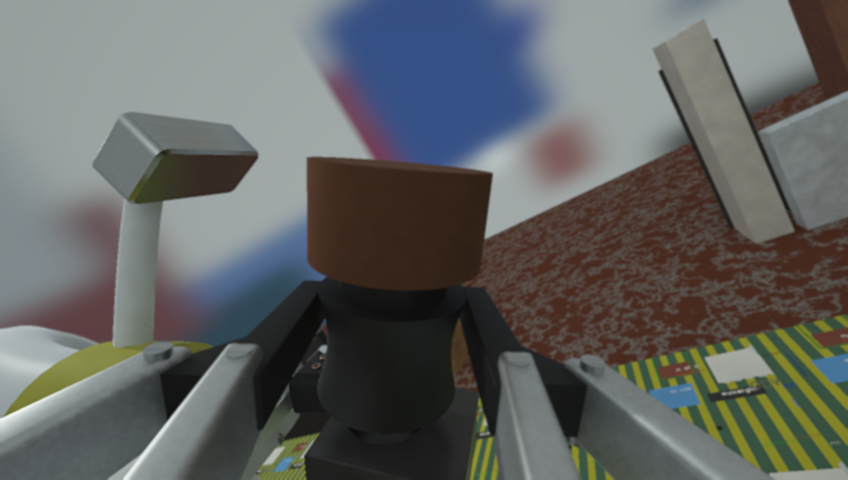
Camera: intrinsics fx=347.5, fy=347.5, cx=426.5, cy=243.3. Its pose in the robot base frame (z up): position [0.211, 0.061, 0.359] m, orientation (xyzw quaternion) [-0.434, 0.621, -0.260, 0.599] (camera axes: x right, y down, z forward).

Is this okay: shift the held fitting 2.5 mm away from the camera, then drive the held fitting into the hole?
Not yet. Tilt the held fitting's back end 4° left, pivoting on its tip. Then make that move, and slide it straight in.
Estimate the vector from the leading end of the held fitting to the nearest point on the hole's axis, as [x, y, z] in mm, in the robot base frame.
[2.5, 0.3, 0.3]
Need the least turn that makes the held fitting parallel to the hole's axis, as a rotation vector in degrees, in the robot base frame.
[-3, 0, 0]
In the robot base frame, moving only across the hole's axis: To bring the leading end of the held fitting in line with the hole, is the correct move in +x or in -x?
+x
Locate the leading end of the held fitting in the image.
[386, 407]
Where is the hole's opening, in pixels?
[386, 411]
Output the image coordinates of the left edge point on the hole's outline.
[345, 414]
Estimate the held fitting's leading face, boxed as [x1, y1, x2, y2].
[350, 384, 420, 434]
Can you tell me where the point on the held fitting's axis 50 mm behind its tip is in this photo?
[395, 270]
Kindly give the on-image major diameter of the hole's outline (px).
82 px
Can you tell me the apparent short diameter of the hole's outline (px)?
58 px
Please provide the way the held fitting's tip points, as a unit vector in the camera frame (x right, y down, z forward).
[-0.08, 0.96, 0.25]
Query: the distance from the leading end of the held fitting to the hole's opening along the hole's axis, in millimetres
4.0 mm
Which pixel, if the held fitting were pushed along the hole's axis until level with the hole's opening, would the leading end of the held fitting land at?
[386, 416]
